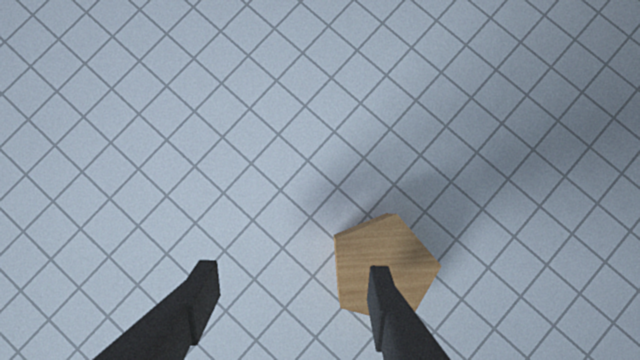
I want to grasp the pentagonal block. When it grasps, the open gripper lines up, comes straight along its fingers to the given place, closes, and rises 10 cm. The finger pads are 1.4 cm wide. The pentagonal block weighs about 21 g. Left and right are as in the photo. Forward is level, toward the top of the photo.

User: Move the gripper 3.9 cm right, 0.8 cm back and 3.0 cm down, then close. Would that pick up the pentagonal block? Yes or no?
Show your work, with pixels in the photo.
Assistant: Open fingertips: (318, 282) and (438, 286)
Their height above the table: 0.8 cm
Way in: clear.
The fingers overlap it by 1.9 cm from their tips.
Width at the pads: 4.2 cm
Once gripped, the pads press on it about 20° from head-on.
Weight: about 21 g
Center of mass: (379, 265)
The pads can hold that.
Answer: Yes

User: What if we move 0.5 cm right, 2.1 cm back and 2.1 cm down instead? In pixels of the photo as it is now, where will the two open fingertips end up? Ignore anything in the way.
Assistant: (244, 315) and (372, 319)

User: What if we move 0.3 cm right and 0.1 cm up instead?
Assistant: (225, 278) and (375, 284)
